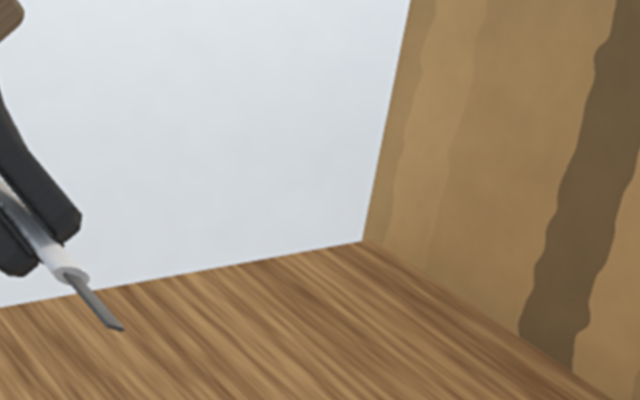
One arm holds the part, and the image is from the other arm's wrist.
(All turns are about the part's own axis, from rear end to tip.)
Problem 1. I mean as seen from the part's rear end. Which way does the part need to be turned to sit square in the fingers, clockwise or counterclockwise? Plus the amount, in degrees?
counterclockwise, 19°
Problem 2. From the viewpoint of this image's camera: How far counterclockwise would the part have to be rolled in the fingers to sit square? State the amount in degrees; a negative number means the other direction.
-19
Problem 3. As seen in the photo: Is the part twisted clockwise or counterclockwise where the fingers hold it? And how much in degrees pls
counterclockwise, 19°
